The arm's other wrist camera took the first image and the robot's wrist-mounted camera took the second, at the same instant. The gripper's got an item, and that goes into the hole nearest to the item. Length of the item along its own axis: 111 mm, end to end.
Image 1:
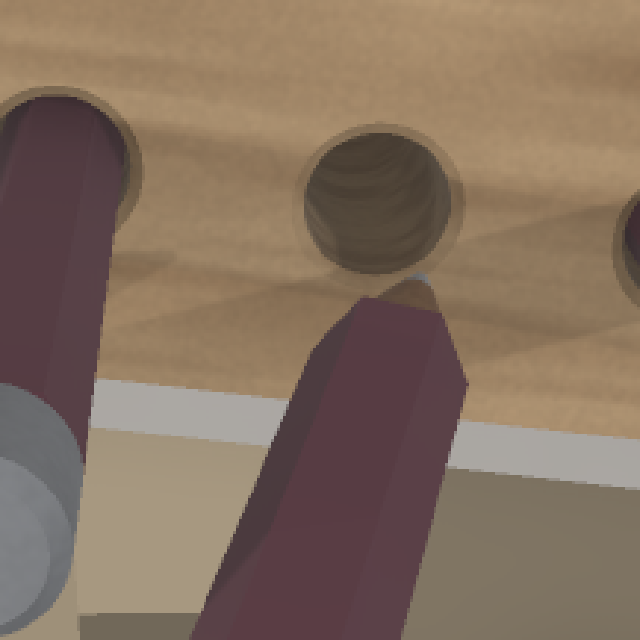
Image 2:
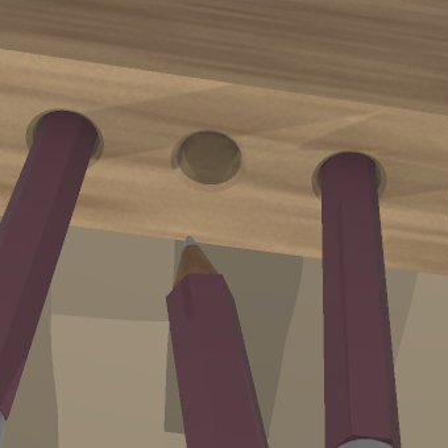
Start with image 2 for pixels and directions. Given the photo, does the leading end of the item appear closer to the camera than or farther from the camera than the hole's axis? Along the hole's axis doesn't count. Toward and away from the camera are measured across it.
Farther
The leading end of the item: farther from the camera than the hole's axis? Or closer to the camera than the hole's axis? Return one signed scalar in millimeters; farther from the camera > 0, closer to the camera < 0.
0.8
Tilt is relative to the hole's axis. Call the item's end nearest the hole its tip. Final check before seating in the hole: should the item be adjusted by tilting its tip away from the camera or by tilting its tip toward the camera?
It should be adjusted by tilting its tip 6° toward the camera.
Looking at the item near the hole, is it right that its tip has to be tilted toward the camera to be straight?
Yes
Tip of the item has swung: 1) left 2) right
1
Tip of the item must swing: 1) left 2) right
2
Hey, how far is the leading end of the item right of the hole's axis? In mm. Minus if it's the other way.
-1.3
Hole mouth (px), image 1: (378, 208)
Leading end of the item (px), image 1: (419, 279)
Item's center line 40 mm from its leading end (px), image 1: (318, 574)
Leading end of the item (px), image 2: (189, 238)
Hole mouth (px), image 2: (209, 161)
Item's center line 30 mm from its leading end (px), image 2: (215, 378)
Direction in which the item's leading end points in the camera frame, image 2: [-0.22, -0.46, 0.86]
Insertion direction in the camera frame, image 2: [-0.01, -0.53, 0.85]
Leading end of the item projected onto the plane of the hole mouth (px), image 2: (200, 164)
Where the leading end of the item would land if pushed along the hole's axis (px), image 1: (397, 199)
